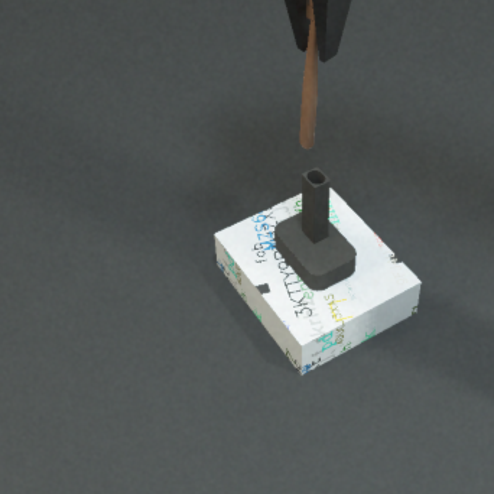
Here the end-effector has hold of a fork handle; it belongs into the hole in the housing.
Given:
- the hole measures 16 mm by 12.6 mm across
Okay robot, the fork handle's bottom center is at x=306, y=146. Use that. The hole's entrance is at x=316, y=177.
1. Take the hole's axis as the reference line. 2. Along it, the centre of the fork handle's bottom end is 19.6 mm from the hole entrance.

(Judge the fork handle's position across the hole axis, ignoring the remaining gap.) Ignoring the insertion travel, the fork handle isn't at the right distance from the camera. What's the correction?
Bring it closer to the camera.
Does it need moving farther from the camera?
No.
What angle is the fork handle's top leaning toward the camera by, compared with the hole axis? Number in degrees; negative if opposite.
1.5
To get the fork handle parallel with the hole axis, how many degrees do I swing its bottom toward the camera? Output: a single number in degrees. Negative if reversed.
1.5
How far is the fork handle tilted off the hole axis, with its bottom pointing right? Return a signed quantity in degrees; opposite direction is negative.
-2.3
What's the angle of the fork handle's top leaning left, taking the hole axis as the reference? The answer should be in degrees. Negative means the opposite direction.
-2.3
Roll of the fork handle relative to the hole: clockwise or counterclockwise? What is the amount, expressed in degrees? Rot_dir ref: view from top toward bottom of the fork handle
Can't tell exactly from this view: probably between 11.0° clockwise and 21.0° counterclockwise. I'd look again from closer, or from another side.
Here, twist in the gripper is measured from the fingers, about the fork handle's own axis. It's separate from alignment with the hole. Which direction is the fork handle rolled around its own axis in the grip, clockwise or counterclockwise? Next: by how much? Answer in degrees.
Hard to tell from this view: probably between 21.0° clockwise and 11.0° counterclockwise. I'd look again from closer, or from another side.
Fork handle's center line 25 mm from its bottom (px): x=308, y=122
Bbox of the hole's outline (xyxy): [306, 170, 325, 184]
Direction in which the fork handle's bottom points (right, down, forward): [0.00, 0.69, 0.73]
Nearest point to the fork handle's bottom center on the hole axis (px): x=316, y=158
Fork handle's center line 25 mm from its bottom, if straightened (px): x=306, y=121
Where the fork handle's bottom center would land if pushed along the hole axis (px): x=306, y=164
